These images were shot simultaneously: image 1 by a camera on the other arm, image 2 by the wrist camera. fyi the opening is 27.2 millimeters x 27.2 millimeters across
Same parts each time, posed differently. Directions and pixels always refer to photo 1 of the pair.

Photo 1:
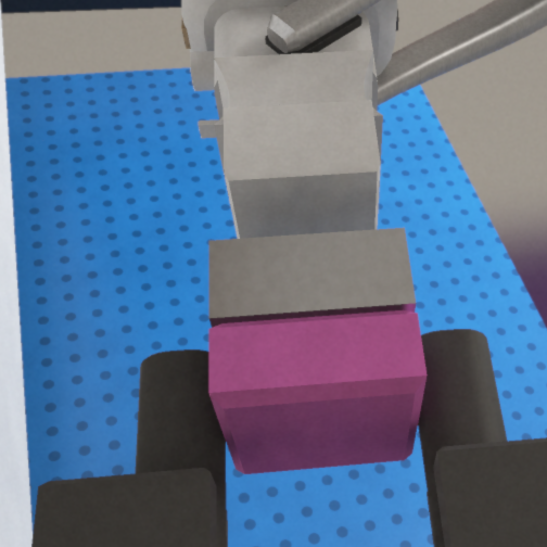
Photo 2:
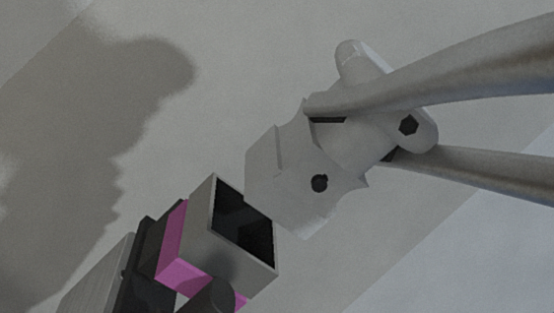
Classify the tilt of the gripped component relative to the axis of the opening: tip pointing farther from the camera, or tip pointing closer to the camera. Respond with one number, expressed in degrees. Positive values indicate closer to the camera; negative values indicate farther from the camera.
0

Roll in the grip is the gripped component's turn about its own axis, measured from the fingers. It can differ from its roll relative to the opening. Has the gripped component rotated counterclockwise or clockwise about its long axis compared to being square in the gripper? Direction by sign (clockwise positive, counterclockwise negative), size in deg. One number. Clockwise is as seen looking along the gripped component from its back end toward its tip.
0
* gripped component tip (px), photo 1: (306, 221)
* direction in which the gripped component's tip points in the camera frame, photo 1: [0.10, 0.86, -0.50]

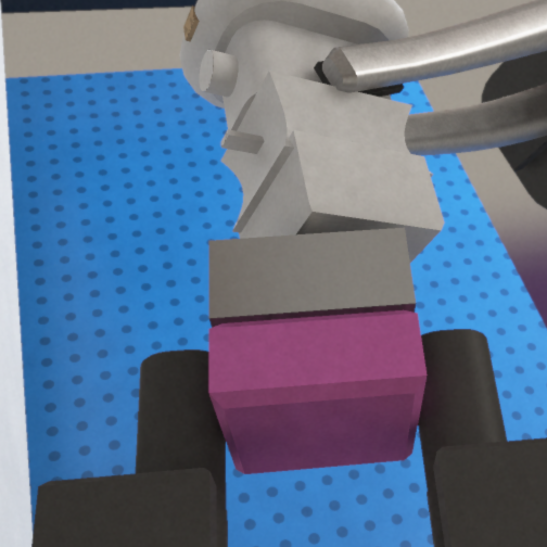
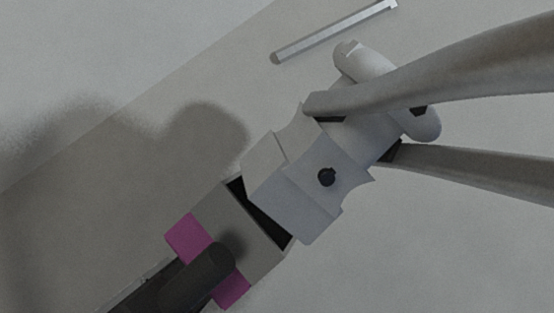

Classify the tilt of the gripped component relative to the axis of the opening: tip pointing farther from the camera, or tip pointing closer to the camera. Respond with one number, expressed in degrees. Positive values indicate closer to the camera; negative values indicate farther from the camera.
-3

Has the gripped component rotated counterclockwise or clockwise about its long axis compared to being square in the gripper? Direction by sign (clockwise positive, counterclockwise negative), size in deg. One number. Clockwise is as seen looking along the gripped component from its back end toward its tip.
1
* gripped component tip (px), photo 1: (345, 262)
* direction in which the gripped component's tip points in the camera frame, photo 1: [0.21, 0.87, -0.45]

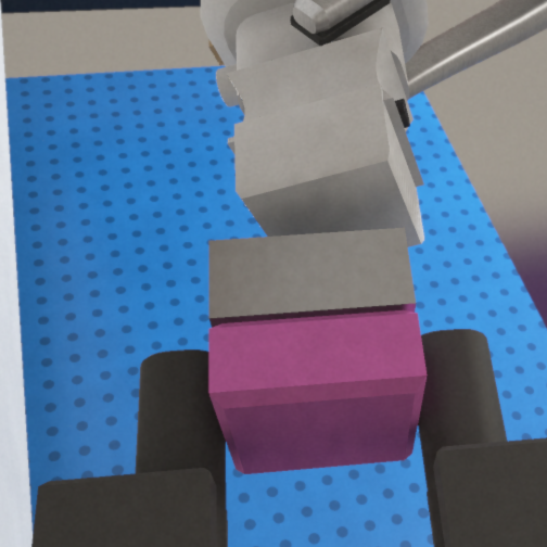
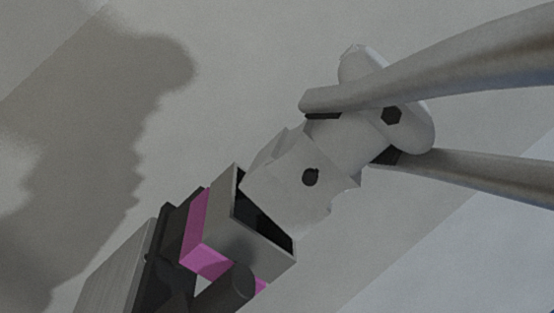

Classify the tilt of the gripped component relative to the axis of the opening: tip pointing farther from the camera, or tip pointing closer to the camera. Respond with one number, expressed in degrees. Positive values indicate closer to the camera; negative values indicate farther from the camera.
-1

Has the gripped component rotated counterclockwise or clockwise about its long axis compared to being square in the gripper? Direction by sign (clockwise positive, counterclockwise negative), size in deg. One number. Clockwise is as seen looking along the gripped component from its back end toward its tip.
17
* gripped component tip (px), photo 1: (336, 222)
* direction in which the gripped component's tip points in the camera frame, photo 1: [0.10, 0.87, -0.49]

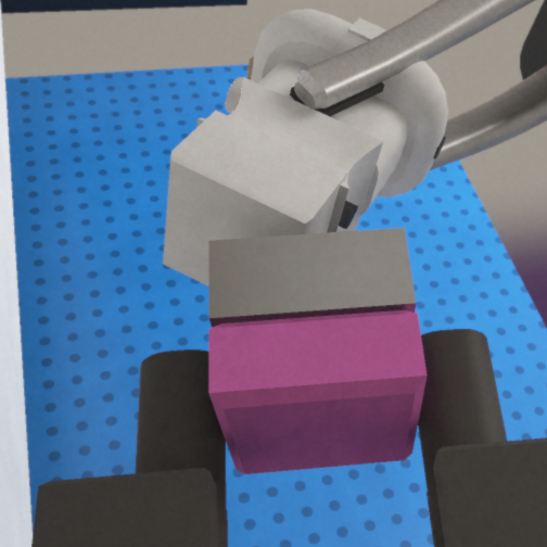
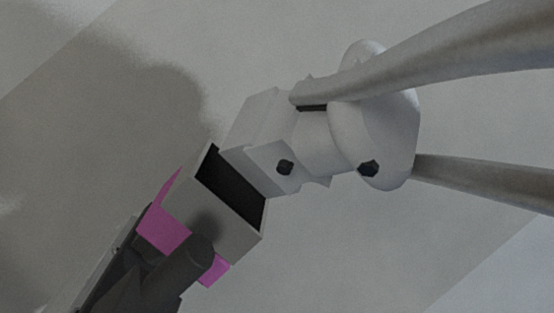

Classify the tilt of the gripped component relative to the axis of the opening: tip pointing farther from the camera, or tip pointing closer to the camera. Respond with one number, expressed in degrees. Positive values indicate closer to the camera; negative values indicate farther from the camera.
15

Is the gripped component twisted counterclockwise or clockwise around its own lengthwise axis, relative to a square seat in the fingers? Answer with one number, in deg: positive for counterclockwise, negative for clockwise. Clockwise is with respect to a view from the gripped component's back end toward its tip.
-3
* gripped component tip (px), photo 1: (228, 245)
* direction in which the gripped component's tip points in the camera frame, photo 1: [-0.37, 0.64, -0.68]

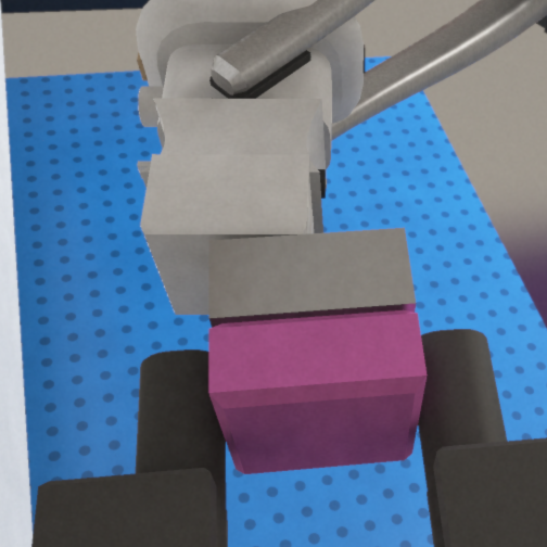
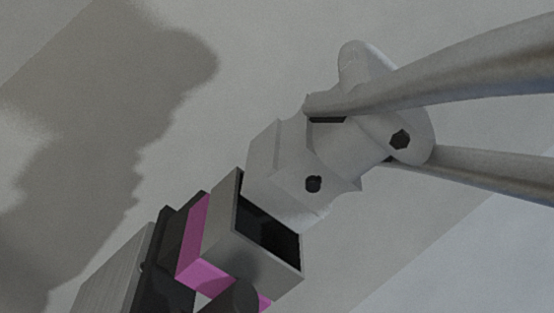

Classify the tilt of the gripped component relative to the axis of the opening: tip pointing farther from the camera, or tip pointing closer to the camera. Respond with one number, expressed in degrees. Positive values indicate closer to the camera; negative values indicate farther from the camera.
0

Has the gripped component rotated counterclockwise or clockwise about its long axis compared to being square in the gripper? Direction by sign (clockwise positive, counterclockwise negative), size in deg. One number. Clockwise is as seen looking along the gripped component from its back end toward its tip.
1
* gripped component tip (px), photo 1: (234, 277)
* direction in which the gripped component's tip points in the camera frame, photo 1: [0.01, 0.86, -0.50]

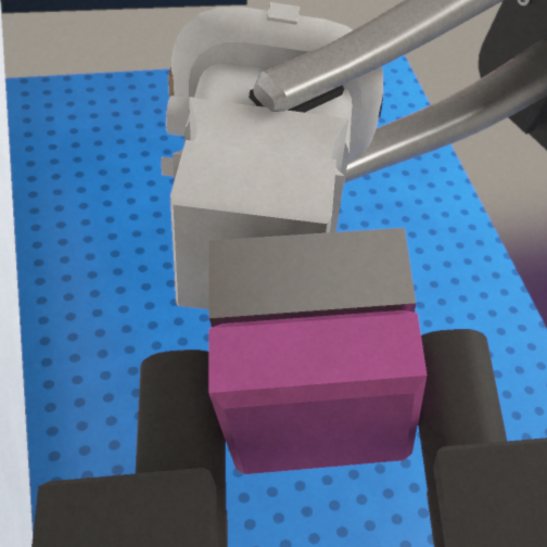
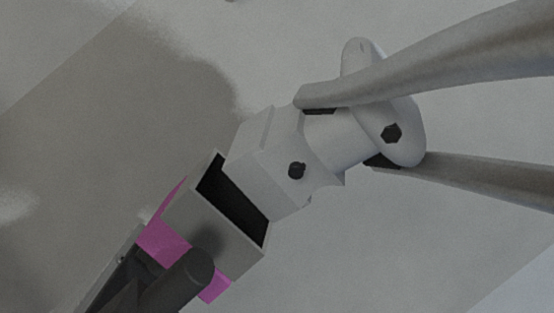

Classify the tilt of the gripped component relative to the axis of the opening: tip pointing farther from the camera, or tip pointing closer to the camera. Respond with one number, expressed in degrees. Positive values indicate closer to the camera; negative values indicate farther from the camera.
10

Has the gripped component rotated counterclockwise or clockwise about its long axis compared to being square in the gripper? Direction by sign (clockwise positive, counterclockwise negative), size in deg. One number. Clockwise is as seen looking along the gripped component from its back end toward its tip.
7
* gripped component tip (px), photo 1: (248, 267)
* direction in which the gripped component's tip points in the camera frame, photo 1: [-0.02, 0.76, -0.65]
